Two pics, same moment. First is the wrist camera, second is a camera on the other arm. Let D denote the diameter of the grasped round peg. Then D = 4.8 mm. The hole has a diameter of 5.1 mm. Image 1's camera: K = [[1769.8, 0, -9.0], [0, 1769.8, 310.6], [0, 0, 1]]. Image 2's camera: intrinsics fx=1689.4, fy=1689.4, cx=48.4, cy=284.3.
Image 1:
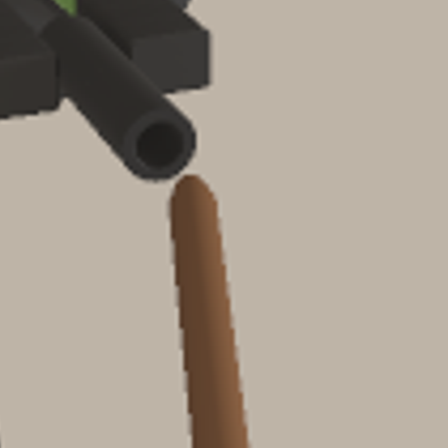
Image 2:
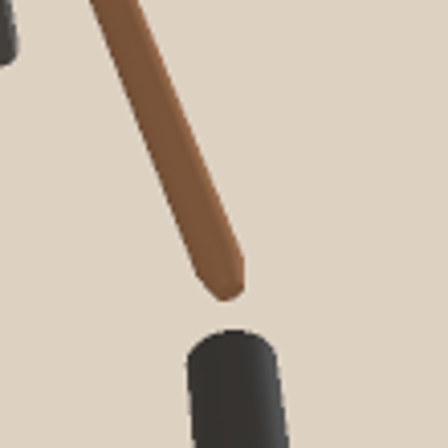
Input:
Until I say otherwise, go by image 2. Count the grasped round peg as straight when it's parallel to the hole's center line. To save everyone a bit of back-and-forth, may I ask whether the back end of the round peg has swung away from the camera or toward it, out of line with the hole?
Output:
Toward
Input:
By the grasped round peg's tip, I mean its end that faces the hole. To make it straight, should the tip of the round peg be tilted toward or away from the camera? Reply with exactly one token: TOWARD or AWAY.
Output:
TOWARD
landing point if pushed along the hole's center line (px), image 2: (237, 352)
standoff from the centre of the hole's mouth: 8.1 mm
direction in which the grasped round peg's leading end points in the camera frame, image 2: [0.26, 0.80, -0.55]
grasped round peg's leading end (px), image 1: (190, 185)
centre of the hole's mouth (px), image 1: (159, 145)
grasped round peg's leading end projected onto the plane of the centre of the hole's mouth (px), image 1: (164, 157)
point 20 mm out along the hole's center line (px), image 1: (228, 219)
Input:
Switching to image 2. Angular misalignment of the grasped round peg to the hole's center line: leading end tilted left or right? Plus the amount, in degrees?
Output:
right, 13°
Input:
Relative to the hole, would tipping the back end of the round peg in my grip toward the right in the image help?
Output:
Yes
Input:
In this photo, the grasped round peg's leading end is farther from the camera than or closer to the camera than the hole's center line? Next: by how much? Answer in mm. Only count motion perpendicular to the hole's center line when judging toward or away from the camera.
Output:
closer, 1.3 mm
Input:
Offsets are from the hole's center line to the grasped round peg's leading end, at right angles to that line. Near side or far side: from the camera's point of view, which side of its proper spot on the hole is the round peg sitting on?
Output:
Near side
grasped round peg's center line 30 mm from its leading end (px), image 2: (136, 57)
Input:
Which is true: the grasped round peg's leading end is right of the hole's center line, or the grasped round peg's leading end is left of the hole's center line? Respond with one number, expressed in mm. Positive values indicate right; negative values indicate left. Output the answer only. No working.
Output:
0.6
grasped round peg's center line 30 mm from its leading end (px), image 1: (214, 394)
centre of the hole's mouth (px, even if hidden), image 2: (231, 363)
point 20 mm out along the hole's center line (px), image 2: (215, 222)
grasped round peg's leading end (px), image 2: (230, 291)
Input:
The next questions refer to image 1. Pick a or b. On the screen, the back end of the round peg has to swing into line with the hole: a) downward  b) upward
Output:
b
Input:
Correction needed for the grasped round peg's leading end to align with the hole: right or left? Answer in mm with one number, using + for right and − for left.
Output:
-0.5
